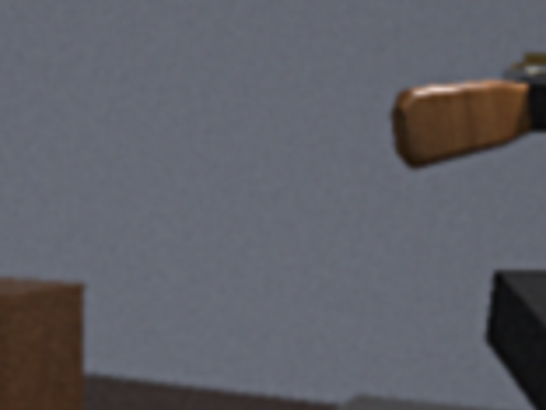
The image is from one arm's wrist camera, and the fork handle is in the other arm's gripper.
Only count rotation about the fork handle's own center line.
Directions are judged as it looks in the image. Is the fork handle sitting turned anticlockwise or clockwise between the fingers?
Anticlockwise
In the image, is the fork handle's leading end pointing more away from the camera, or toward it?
Toward
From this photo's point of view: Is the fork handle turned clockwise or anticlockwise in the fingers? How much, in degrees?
Anticlockwise, 5 degrees
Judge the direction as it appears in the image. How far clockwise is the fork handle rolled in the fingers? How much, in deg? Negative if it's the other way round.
-5
